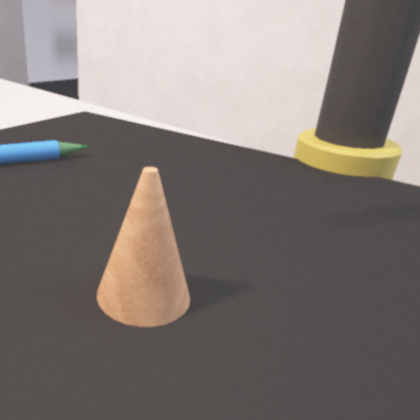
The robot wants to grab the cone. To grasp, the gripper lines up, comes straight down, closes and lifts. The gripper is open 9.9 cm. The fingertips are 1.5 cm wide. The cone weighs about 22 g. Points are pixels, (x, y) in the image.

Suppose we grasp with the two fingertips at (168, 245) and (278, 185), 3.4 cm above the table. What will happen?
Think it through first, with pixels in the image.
Way in: a finger hits the cone at (156, 206).
Answer: A finger hits the cone on the way in.
